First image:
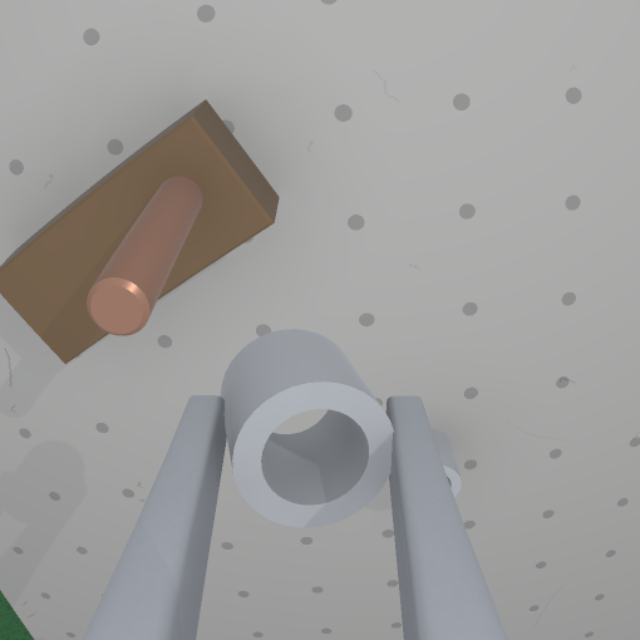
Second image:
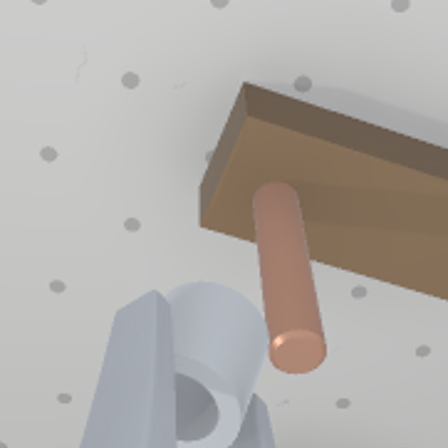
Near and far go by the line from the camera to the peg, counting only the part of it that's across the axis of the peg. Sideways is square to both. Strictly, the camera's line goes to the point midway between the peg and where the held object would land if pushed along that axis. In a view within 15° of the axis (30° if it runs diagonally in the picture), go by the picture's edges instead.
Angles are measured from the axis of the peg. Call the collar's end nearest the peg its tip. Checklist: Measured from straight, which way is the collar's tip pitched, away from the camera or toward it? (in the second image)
The tip is pitched 5° away from the camera.
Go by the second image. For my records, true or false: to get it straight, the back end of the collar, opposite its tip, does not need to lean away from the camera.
False
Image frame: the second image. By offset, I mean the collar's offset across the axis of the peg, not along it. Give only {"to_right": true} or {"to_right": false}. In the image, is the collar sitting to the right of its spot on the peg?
{"to_right": false}
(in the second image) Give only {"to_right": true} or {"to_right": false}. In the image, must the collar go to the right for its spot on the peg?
{"to_right": true}
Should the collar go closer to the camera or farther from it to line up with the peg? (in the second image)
Farther
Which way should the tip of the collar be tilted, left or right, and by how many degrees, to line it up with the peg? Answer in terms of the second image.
Left, 16 degrees
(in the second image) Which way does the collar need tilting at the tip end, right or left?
Left
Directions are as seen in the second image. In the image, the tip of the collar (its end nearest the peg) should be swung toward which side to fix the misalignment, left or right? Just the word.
left
